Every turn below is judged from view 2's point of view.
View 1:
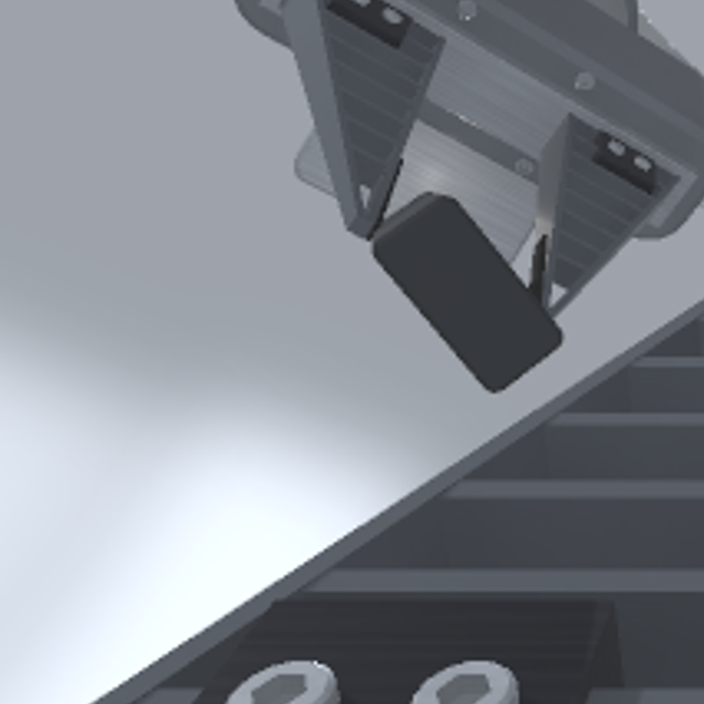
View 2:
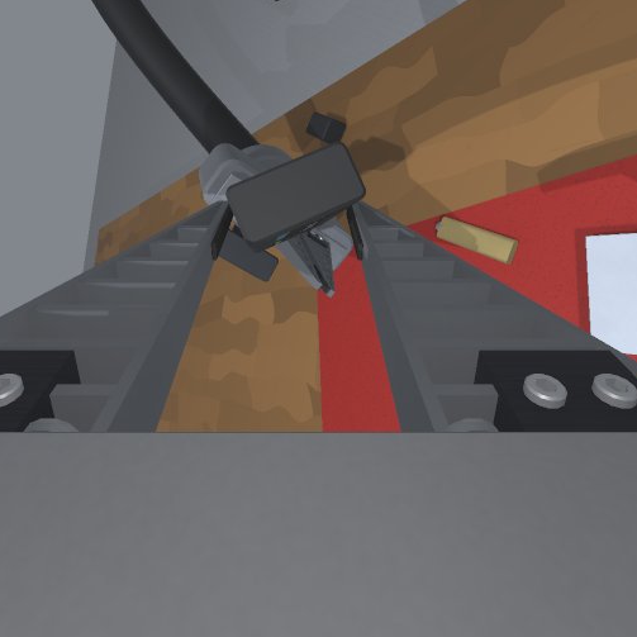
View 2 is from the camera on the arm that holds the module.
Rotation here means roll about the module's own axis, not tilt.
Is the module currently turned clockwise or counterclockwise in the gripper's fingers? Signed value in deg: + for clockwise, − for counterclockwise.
-24
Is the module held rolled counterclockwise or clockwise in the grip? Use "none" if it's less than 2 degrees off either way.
counterclockwise
